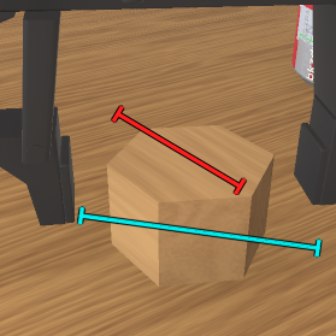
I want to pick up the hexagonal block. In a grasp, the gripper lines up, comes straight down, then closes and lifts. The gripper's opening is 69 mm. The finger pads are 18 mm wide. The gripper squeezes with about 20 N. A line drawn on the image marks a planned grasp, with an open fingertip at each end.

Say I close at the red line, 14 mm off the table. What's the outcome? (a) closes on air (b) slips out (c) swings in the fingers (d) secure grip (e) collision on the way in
e
